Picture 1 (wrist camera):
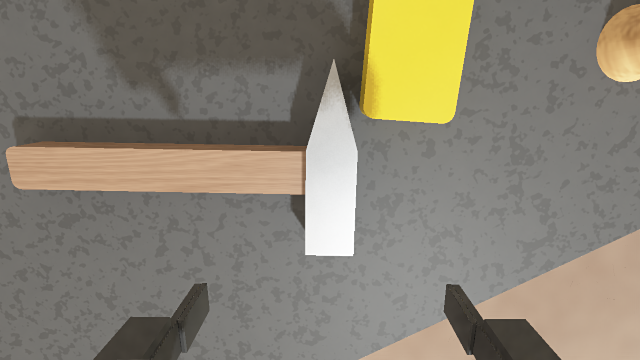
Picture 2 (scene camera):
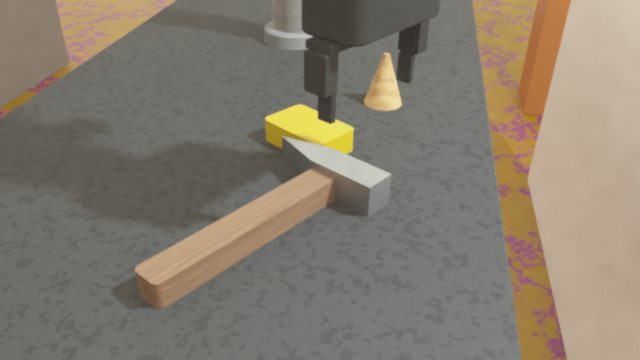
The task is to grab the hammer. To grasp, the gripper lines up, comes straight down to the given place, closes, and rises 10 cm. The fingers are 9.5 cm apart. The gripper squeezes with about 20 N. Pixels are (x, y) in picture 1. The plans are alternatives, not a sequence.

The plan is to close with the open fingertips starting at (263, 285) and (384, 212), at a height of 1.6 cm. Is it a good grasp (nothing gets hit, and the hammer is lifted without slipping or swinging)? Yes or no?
No

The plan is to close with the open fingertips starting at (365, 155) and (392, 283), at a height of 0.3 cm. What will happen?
A finger hits the hammer on the way in.

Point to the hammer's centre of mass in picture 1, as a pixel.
(314, 176)
